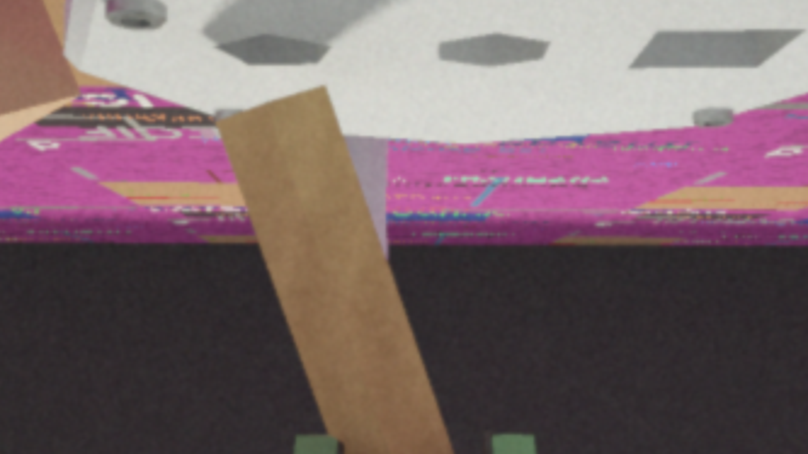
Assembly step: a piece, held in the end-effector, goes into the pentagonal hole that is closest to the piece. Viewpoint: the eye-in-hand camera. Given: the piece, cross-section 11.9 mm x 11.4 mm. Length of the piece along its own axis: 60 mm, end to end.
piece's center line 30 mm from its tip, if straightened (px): (270, 394)

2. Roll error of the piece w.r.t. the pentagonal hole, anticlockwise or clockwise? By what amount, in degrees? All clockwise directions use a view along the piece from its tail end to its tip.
clockwise, 1°
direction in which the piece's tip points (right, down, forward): [-0.32, -0.94, -0.14]
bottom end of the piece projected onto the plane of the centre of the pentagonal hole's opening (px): (272, 53)

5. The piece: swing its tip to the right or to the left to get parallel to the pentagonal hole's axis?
right

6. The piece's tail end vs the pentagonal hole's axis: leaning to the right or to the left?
right

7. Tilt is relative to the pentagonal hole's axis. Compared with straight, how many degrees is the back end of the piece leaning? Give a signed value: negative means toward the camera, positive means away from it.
+9°

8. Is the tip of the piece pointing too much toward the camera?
Yes
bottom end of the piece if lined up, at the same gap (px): (275, 102)
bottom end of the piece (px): (272, 103)
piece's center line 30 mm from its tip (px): (367, 369)
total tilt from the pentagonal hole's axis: 22°
